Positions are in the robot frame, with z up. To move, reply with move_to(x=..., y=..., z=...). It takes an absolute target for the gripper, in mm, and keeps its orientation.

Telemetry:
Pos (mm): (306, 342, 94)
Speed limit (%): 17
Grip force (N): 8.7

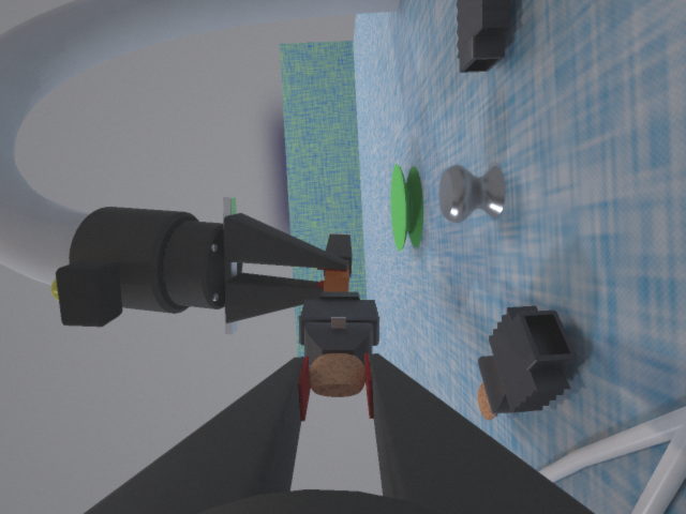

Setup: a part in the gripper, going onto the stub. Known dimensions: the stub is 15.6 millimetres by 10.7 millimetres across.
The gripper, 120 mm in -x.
move_to(x=186, y=342, z=94)
